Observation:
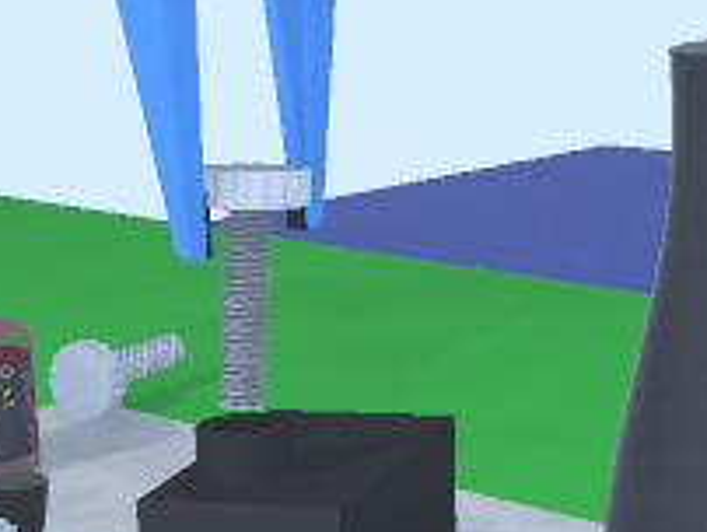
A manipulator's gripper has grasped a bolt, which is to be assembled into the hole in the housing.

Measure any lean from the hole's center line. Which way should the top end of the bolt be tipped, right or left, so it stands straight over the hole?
It should be tipped left.

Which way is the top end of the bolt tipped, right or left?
It's tipped right.

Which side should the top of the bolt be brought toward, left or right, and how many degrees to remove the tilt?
Left, 5.0°
